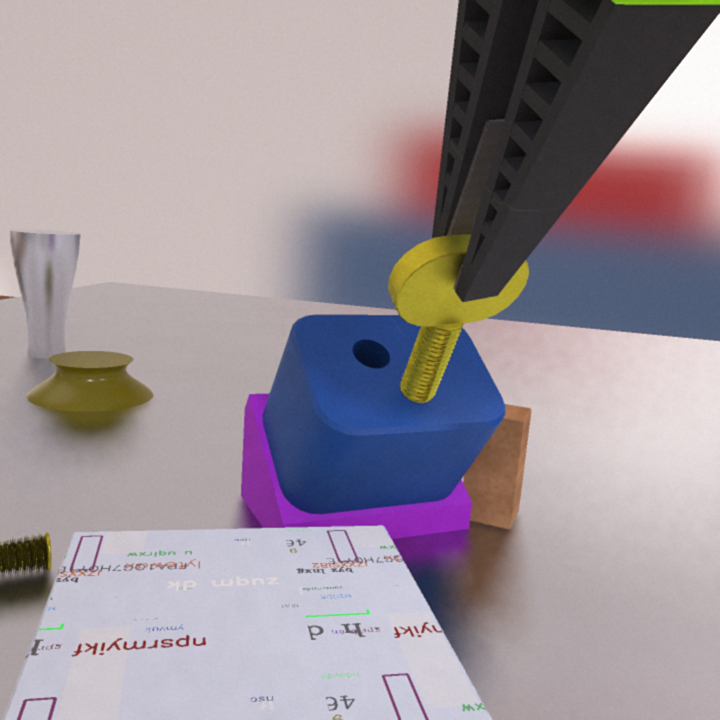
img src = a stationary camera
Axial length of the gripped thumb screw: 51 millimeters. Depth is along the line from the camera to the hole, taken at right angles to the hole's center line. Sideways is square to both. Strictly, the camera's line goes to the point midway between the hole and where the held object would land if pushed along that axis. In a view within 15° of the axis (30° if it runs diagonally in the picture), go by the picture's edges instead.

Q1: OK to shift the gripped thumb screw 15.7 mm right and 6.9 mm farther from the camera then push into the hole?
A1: Not yet. That move goes the wrong way. Tilt the gripped thumb screw's back end 5° right and 5° farther from the camera, pivoting on its tip. Move the gripped thumb screw 15.7 mm left and 6.9 mm farther from the camera. Then slide it straight in.

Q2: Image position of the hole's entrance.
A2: x=371, y=353

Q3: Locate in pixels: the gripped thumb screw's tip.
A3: x=417, y=389

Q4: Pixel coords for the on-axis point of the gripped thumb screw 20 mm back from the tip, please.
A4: x=436, y=339

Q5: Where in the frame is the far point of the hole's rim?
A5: x=377, y=342

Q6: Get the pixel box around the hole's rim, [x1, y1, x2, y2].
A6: [352, 339, 390, 368]

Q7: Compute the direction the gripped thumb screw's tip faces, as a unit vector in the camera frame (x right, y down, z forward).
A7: [-0.19, 0.66, 0.73]

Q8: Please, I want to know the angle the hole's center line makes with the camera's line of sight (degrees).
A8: 48

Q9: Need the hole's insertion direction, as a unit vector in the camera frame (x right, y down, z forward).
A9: [-0.30, 0.67, 0.68]

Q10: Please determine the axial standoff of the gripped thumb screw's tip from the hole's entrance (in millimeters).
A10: 1.8

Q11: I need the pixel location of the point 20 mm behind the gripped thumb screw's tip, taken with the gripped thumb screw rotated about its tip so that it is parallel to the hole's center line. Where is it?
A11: x=444, y=338

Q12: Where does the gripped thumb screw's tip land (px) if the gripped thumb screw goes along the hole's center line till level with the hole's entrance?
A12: x=414, y=394
